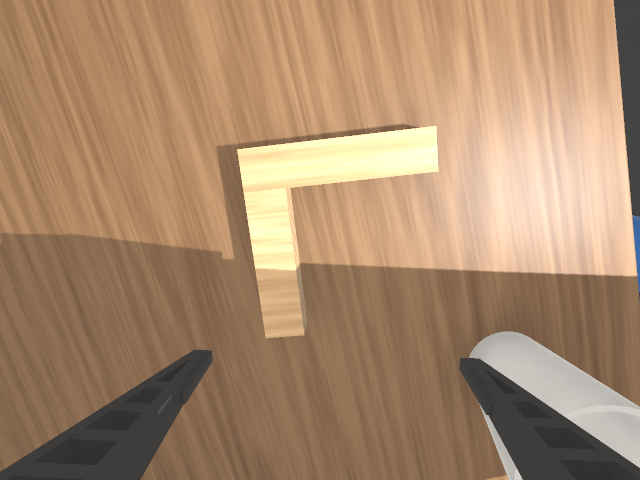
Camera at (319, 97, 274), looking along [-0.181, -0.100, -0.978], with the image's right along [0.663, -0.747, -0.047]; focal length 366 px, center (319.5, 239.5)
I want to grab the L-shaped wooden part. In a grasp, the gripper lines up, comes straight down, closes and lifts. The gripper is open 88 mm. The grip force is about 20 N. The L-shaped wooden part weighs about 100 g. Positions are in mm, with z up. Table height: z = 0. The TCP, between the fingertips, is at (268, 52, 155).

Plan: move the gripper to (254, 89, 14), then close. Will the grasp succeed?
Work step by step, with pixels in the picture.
Open fingertips: (225, 239) and (345, 241)
Their height above the table: 14 mm
Way in: clear.
The fingers overlap it by 11 mm from their tips.
Width at the pads: 30 mm
Once gripped, the pads press on it about 10° from head-on.
Weight: about 100 g
Center of mass: (309, 207), 35 mm horizontally from the middle of where it's gripped
The pads can hold that.
Answer: Yes.

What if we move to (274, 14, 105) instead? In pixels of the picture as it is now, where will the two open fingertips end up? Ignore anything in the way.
(312, 345) and (490, 350)

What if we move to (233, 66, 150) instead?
(135, 387) and (363, 395)
